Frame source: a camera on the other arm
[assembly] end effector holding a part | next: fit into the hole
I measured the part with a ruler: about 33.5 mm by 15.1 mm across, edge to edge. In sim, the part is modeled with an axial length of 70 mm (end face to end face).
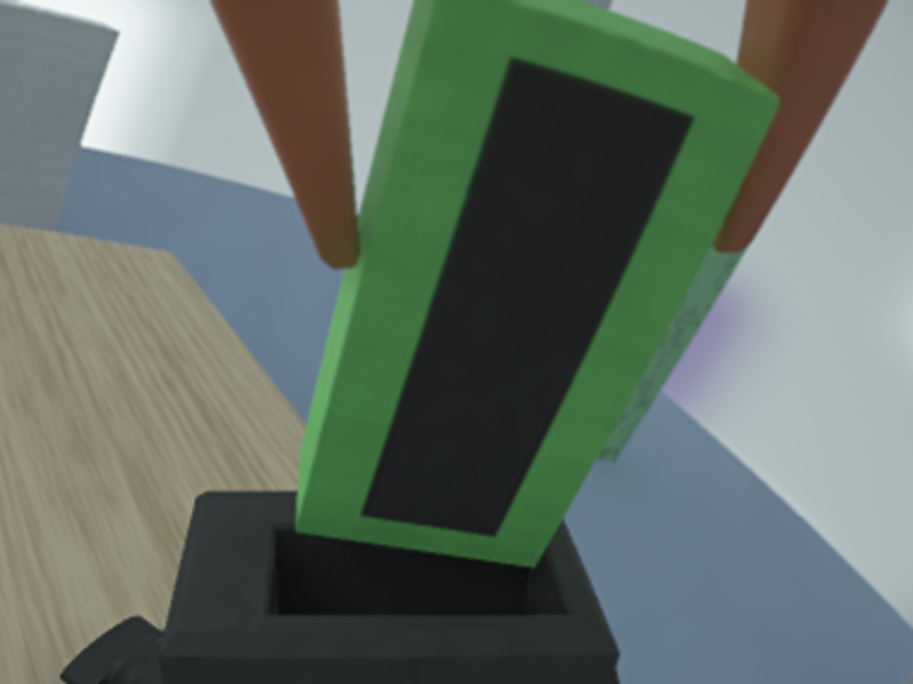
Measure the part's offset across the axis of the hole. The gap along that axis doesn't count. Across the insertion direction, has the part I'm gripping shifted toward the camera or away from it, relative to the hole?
It has shifted away from the camera.

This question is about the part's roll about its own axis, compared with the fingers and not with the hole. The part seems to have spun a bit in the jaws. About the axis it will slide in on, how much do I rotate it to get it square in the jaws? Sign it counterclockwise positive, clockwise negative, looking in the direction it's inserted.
3°

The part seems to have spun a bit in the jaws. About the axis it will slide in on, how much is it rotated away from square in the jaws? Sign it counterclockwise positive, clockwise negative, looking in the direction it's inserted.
-3°

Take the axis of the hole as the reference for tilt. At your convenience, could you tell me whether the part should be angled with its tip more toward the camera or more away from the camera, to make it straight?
Toward

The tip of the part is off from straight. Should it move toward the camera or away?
toward

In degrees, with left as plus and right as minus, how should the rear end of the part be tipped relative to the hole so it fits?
+13°

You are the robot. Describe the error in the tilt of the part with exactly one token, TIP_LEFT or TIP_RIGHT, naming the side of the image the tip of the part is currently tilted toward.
TIP_LEFT
